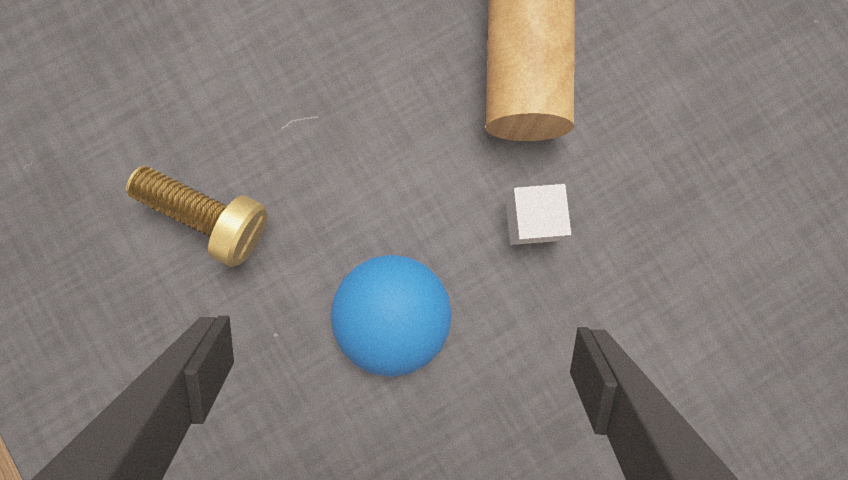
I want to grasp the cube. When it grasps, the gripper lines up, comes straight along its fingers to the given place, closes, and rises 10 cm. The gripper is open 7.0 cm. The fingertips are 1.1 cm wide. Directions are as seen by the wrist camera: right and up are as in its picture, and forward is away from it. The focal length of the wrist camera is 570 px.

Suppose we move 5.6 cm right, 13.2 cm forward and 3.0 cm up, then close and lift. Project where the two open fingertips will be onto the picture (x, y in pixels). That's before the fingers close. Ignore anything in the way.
(463, 216) and (622, 222)

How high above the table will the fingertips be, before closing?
1.9 cm

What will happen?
It's held firmly, and lifts cleanly.

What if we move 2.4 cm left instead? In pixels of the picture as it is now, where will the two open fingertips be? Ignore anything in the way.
(112, 338) and (455, 349)

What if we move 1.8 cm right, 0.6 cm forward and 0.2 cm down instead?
(324, 343) and (646, 353)

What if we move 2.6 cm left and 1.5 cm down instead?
(104, 414) and (446, 423)

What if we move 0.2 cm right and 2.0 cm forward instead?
(271, 324) and (561, 333)

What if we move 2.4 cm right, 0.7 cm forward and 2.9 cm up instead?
(352, 201) and (671, 213)

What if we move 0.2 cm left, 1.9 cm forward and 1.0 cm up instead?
(248, 284) and (542, 294)

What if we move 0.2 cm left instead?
(223, 338) and (563, 349)

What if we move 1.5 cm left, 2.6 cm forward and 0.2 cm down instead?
(209, 328) and (488, 337)
